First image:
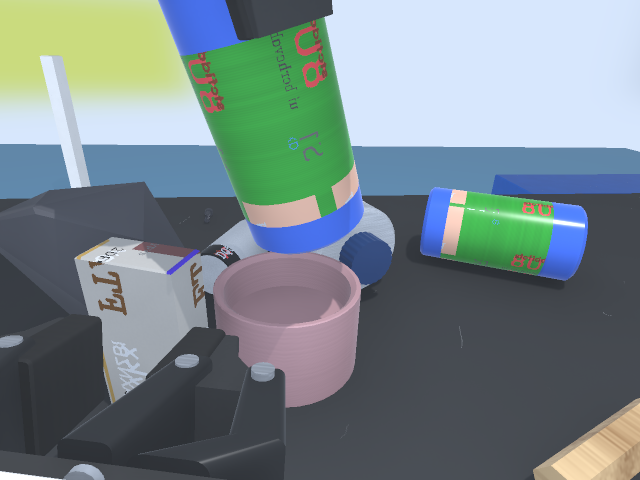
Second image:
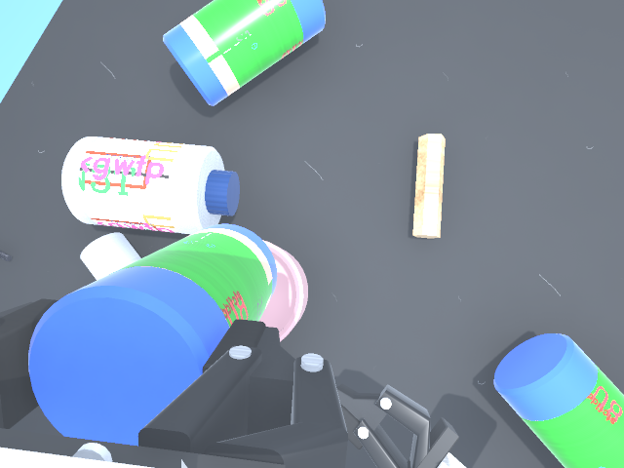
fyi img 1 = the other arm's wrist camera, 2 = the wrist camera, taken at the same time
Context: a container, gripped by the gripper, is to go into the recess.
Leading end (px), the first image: [308, 222]
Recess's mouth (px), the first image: [288, 282]
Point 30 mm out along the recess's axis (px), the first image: [287, 211]
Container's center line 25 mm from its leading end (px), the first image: [291, 165]
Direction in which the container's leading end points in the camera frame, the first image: [0.24, 0.81, 0.53]
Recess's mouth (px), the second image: [246, 294]
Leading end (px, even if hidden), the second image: [229, 271]
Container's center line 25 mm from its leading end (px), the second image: [209, 290]
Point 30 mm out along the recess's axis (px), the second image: [230, 298]
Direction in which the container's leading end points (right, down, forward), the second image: [0.08, -0.19, 0.98]
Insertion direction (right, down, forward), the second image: [0.06, 0.11, 0.99]
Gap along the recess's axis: 22.3 mm
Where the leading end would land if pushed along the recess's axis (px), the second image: [241, 272]
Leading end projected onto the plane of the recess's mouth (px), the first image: [307, 271]
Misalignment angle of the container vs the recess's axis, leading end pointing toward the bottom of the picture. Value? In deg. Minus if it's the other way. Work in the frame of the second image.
-18
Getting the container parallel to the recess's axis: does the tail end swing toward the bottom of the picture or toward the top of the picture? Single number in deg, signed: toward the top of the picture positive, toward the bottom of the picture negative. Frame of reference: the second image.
+18
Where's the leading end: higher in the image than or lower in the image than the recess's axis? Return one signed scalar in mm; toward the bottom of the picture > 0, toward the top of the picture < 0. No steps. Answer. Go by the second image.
-11.4
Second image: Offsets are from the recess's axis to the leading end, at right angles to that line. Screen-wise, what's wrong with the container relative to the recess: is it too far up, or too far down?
It's too far up on the screen.
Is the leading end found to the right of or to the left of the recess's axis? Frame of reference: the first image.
Right
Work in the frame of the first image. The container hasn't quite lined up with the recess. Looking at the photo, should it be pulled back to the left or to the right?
It should be pulled back to the left.
